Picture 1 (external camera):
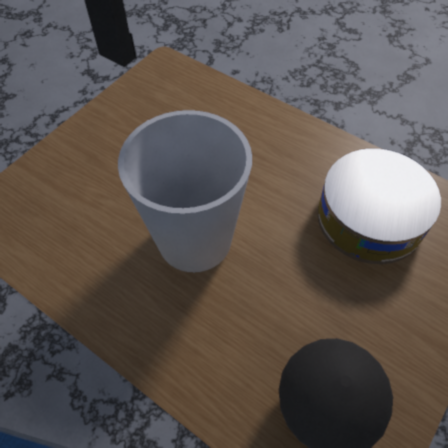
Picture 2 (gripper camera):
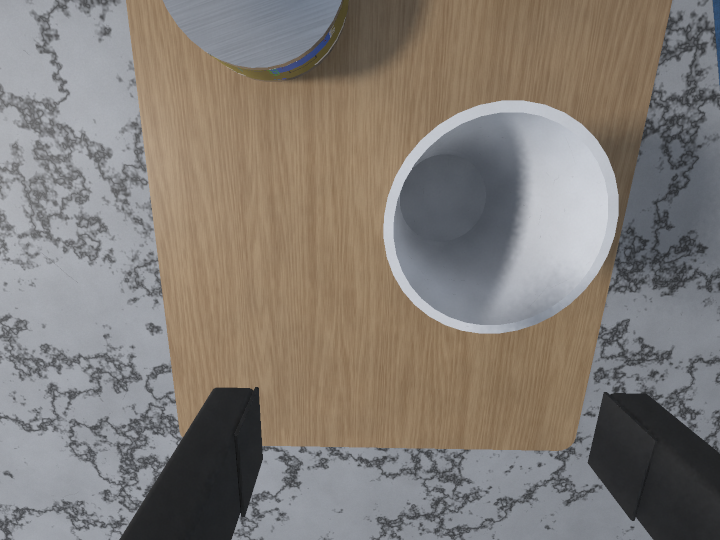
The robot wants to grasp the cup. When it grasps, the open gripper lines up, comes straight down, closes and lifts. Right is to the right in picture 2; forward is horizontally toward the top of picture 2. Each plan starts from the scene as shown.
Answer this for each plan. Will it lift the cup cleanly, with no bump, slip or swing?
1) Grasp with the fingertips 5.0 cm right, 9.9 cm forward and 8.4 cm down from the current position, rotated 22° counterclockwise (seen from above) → No
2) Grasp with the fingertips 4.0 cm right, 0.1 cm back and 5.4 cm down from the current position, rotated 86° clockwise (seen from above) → No
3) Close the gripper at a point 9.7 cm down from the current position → No
